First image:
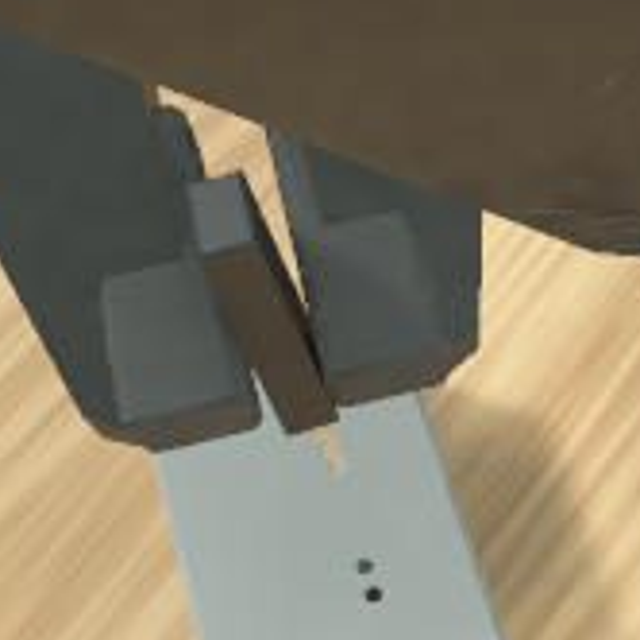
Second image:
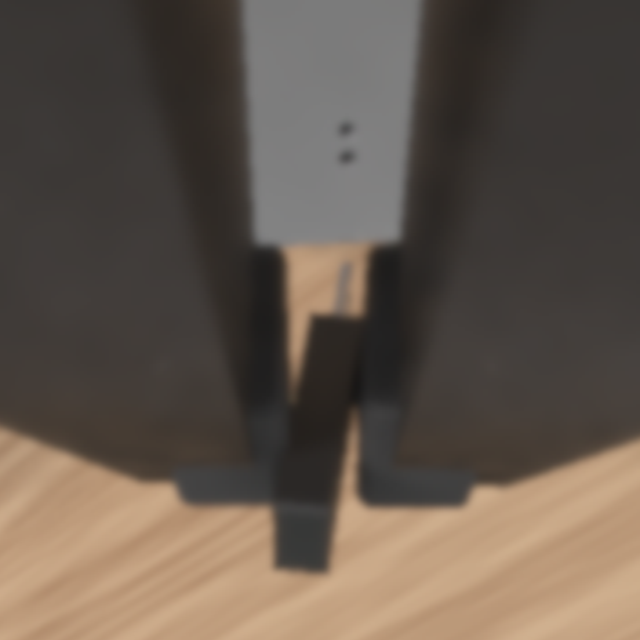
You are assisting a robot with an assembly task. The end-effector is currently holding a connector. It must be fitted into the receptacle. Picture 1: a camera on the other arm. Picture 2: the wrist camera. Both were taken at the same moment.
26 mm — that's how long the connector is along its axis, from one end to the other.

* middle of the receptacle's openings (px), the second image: [347, 145]
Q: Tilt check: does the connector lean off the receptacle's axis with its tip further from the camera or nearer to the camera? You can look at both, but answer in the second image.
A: further
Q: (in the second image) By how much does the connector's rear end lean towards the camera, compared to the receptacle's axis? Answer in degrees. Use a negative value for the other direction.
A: 2
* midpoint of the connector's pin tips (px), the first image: [335, 455]
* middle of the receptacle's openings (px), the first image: [369, 579]
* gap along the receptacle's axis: 16.5 mm
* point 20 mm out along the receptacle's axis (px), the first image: [327, 425]
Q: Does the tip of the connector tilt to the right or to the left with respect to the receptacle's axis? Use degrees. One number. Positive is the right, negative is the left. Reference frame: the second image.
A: 6
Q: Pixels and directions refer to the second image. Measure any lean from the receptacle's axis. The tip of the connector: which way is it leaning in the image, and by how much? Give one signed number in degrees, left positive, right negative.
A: -6°
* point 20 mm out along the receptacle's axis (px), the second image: [346, 313]
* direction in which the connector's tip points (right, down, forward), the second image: [0.19, -0.75, 0.63]
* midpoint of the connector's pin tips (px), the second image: [347, 281]
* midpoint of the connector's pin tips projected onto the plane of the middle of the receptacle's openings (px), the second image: [347, 145]
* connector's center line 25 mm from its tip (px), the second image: [301, 534]
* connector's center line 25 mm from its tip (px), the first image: [223, 219]
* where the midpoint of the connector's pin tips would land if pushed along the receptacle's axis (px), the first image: [369, 579]
